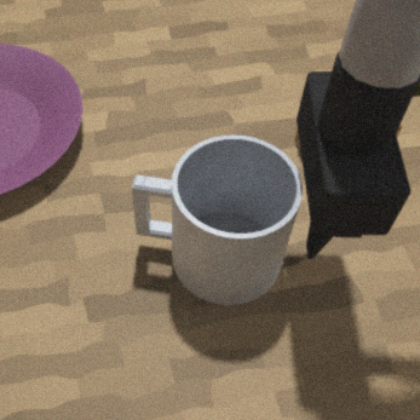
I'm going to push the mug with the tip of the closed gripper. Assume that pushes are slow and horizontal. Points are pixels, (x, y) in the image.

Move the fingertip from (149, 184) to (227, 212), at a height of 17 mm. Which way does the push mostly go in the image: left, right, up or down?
right

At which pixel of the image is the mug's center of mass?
(222, 227)

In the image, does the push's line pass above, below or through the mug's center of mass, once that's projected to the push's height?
Above it

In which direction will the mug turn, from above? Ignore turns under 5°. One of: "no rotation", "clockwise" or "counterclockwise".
clockwise
